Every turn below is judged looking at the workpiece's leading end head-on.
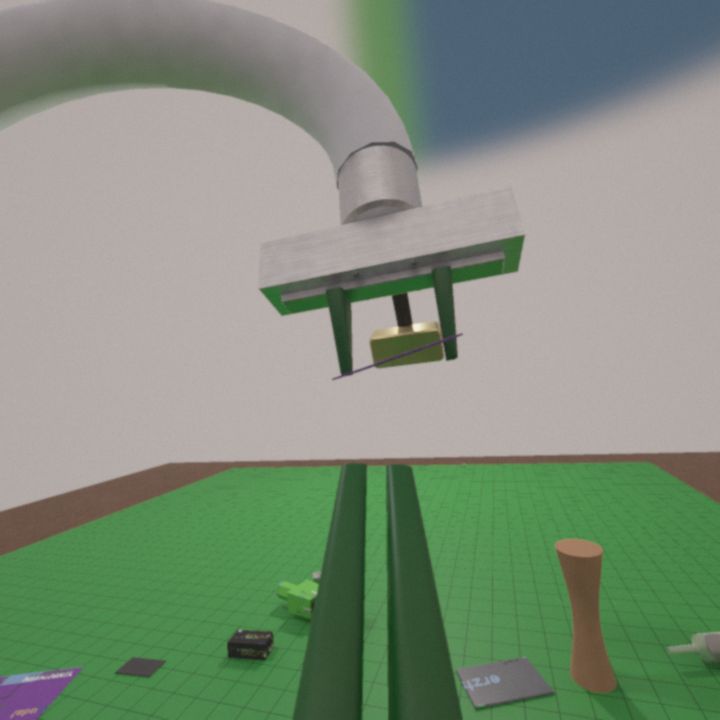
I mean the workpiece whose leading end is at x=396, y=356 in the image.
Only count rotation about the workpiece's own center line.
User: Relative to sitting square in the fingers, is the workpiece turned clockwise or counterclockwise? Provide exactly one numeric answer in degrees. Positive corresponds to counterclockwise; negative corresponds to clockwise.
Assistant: 10

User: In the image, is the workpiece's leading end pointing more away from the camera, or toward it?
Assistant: Toward
